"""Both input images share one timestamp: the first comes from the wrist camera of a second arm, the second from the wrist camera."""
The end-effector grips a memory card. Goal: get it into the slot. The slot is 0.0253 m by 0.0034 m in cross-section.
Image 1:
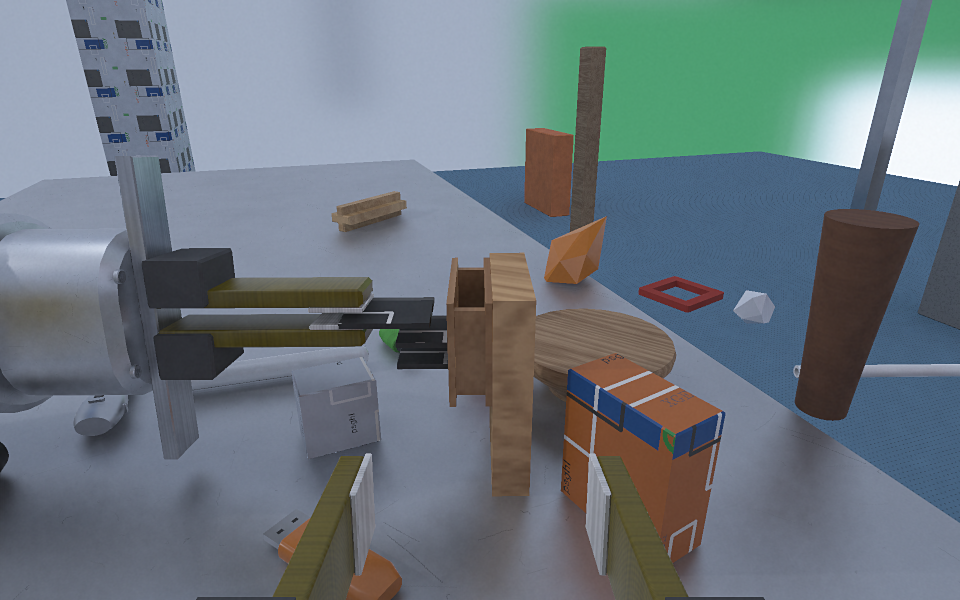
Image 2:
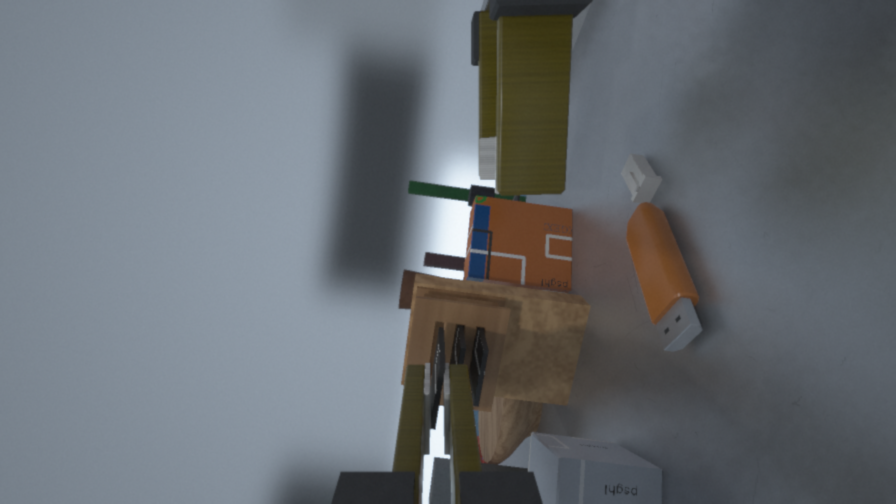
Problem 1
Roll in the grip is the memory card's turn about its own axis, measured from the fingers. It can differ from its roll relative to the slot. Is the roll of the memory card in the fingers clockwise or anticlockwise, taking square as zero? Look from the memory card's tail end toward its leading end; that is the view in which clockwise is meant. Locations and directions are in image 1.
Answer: Clockwise
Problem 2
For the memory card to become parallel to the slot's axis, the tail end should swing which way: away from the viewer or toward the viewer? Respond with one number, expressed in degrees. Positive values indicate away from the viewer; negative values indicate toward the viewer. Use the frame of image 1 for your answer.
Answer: 0
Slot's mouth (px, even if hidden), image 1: (450, 309)
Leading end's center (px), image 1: (432, 312)
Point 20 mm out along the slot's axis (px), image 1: (396, 310)
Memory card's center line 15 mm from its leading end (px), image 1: (391, 312)
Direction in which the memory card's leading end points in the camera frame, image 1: [1.00, -0.01, 0.00]
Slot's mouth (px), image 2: (436, 350)
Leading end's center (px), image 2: (437, 354)
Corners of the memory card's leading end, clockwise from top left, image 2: (438, 326), (444, 327), (435, 380), (430, 380)
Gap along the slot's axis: 6 mm
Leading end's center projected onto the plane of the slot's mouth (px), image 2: (437, 346)
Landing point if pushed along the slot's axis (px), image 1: (449, 311)
